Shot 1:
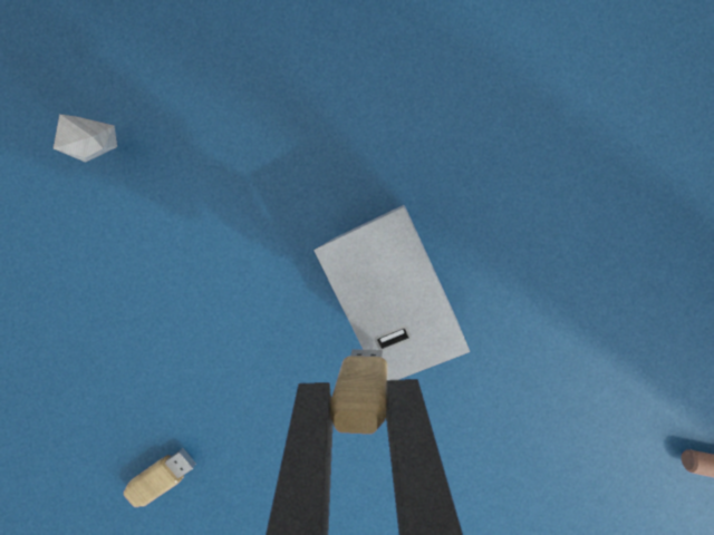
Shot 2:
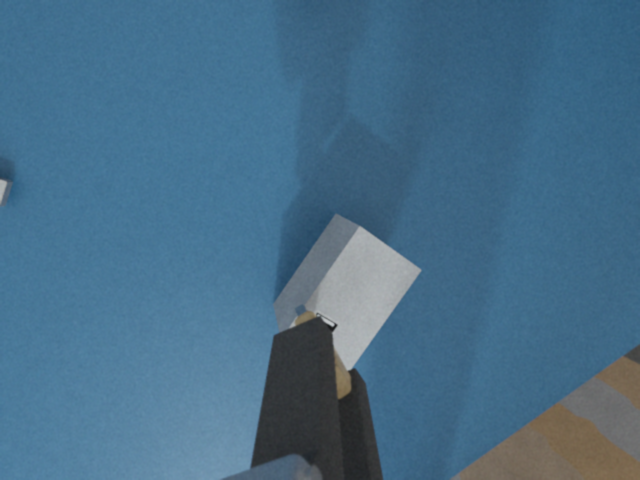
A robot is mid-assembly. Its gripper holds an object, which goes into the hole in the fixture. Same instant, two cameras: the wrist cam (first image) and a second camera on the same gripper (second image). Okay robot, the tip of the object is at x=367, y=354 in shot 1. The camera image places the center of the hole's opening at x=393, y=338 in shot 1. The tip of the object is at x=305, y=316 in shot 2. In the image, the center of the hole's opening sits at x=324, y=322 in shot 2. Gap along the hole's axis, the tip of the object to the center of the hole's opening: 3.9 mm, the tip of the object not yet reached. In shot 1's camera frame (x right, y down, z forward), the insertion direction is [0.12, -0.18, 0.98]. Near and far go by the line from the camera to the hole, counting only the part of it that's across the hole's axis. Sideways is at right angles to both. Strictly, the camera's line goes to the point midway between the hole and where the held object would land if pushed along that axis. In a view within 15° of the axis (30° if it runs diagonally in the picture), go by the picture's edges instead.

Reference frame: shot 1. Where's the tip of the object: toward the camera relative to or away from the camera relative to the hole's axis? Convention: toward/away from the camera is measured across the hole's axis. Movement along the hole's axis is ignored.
Away
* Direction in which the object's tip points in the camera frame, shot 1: [0.09, -0.17, 0.98]
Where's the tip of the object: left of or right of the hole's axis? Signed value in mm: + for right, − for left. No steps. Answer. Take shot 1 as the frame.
-9.0
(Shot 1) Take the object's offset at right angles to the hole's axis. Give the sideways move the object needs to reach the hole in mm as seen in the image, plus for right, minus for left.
+9.0 mm
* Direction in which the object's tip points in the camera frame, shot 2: [-0.24, -0.23, 0.94]
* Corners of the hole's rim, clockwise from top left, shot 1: x=376, y=339, x=404, y=327, x=409, y=338, x=381, y=349
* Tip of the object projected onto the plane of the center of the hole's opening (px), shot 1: x=368, y=350
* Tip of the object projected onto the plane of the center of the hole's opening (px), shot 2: x=303, y=312
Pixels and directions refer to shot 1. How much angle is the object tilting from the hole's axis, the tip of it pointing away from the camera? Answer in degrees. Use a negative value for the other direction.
+0.9
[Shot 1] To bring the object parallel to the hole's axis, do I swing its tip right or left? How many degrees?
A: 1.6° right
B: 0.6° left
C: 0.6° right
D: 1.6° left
A
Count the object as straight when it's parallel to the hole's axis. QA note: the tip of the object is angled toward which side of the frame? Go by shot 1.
Left
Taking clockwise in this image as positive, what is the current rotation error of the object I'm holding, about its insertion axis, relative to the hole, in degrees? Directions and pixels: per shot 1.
+25.0°
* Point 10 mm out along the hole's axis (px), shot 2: x=330, y=332
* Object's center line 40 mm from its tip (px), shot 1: x=358, y=408
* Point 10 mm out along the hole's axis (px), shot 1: x=392, y=348
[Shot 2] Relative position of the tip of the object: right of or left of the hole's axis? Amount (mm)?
Left, 6.6 mm
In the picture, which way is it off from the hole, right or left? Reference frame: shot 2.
left
